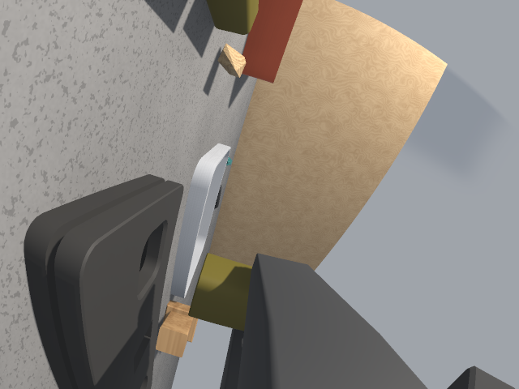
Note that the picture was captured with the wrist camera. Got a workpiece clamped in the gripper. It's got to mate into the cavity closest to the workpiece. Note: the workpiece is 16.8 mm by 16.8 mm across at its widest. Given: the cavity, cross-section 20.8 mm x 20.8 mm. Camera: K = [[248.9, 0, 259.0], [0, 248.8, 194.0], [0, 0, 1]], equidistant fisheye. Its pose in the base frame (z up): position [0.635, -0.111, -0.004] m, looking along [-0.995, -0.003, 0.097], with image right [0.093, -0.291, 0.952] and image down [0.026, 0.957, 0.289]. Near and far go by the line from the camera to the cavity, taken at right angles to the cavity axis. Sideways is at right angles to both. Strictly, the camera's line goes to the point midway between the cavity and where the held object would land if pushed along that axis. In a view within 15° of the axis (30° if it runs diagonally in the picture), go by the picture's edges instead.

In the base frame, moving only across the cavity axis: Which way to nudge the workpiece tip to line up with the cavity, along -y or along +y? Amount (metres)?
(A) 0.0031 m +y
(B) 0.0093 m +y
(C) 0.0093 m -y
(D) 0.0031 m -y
D
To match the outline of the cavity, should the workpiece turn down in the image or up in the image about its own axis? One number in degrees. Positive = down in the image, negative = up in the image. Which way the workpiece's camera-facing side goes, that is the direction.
-6
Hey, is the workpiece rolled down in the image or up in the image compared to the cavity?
Down
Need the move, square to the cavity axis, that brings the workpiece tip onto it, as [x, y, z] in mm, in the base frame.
[-0.3, -3.1, 0.0]
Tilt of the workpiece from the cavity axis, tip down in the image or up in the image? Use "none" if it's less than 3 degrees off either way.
none
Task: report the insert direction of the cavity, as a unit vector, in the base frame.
[0.00, 0.00, -1.00]
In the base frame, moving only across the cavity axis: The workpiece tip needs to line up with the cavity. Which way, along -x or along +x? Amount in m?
0.0003 m -x
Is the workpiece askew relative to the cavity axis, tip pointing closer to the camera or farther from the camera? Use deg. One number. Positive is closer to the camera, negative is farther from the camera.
2
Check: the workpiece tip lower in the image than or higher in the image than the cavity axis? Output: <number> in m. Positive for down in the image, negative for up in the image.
0.0030
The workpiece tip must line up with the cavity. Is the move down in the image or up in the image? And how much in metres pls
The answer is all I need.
0.0030 m up
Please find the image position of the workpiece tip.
[197, 283]
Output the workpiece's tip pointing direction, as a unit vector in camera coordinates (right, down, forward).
[-0.94, -0.32, -0.11]
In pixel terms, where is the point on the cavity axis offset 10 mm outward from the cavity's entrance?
[182, 269]
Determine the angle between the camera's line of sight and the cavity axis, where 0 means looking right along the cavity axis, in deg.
76
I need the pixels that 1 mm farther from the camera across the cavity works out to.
0.7
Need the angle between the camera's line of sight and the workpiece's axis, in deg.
89
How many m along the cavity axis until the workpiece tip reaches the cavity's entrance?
0.0155 m
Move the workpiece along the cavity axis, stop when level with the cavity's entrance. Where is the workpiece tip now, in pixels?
[150, 268]
